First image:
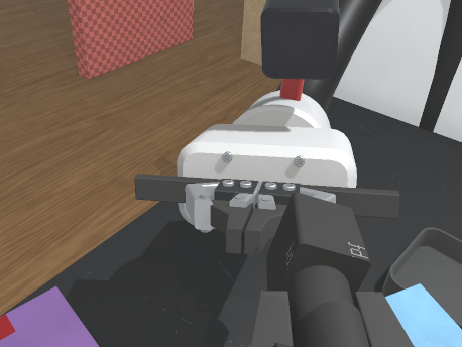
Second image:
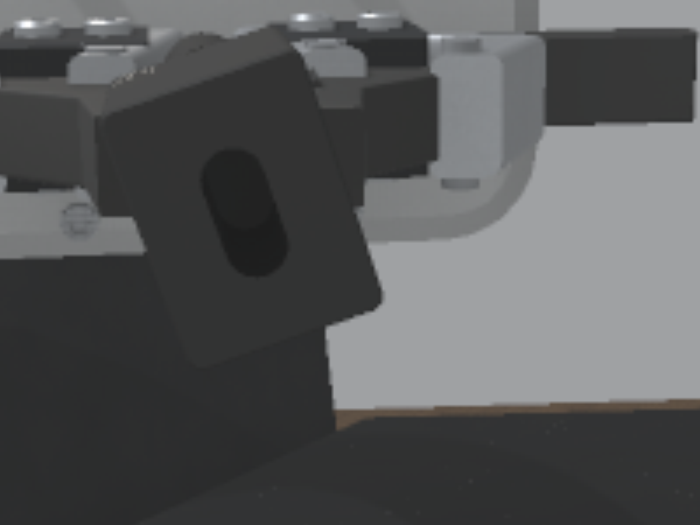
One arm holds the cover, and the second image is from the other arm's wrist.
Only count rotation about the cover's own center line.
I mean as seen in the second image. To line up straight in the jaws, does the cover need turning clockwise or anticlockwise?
Clockwise
